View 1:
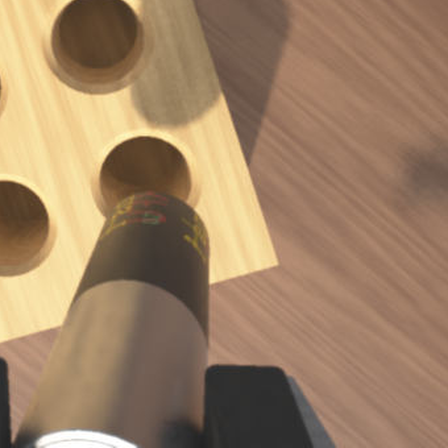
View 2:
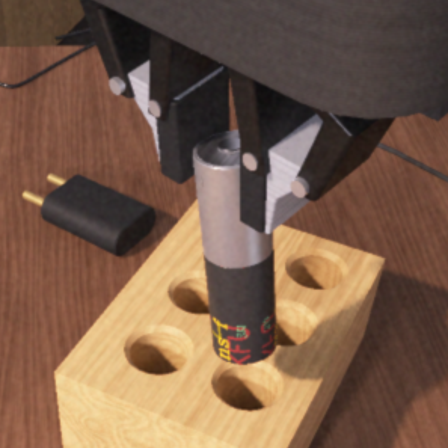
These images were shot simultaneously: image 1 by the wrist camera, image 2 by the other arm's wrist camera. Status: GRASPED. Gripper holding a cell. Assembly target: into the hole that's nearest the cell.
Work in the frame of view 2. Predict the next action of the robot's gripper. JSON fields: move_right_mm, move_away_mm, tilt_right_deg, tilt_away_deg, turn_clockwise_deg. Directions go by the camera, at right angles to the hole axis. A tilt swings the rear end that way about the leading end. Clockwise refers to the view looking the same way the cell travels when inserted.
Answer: {"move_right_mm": 2.7, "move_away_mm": 4.2, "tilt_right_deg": 9, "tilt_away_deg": -4, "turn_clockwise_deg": 0}
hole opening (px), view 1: (145, 183)
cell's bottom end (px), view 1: (154, 241)
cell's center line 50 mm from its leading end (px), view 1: (121, 401)
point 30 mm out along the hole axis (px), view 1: (156, 229)
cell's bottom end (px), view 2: (245, 344)
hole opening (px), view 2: (247, 383)
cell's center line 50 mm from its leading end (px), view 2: (235, 212)
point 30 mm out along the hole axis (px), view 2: (256, 322)
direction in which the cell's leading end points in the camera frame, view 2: [0.11, 0.72, 0.68]
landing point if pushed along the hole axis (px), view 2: (238, 391)
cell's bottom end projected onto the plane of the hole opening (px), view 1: (146, 203)
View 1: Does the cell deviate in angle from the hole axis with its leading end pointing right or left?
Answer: right
